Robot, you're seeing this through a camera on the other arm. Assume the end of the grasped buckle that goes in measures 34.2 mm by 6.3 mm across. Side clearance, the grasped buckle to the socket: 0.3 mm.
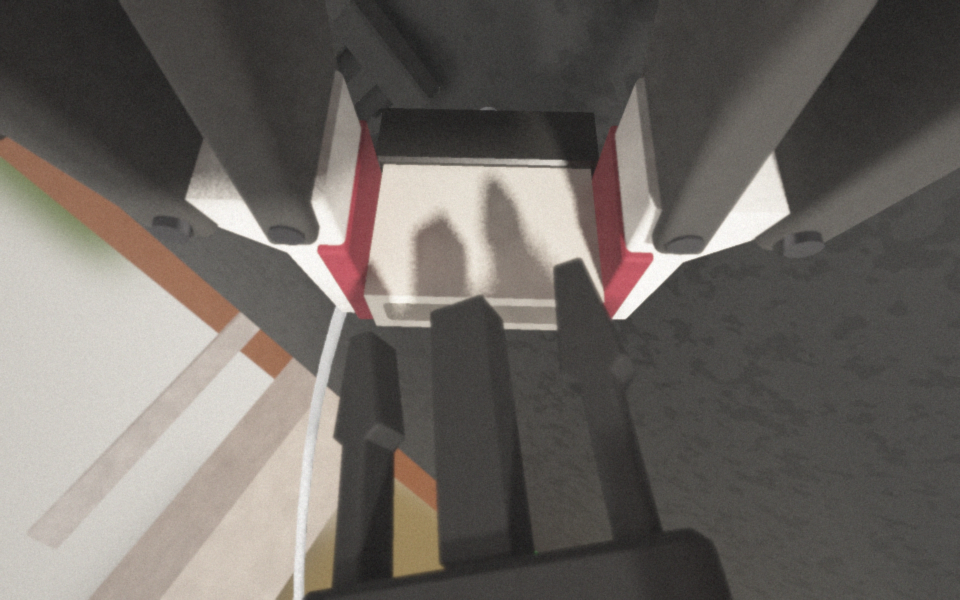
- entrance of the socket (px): [483, 314]
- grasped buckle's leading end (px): [467, 312]
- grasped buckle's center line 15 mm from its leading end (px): [477, 431]
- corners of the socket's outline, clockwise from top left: [381, 302], [585, 307], [578, 324], [388, 320]
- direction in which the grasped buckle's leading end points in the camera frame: [-0.09, -0.81, 0.58]
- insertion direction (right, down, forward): [0.03, -0.88, 0.47]
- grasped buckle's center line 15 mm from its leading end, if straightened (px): [461, 436]
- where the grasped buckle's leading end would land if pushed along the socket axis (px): [470, 233]
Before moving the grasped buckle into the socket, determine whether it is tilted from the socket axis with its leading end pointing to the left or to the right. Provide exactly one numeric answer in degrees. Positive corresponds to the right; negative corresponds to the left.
-6
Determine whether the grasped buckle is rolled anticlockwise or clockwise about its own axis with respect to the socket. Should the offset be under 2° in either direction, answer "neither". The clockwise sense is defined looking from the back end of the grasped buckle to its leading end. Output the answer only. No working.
anticlockwise
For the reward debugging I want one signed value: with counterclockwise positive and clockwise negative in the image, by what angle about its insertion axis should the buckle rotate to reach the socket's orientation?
-25°
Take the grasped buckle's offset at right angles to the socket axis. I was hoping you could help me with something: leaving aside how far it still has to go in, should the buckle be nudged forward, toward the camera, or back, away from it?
back
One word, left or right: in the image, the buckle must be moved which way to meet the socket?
right
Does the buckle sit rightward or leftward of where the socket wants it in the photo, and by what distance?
Leftward, 2.4 mm
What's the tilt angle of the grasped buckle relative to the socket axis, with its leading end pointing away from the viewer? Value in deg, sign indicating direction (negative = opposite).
+8
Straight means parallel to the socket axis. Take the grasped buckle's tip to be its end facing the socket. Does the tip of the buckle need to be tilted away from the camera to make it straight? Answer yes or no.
no
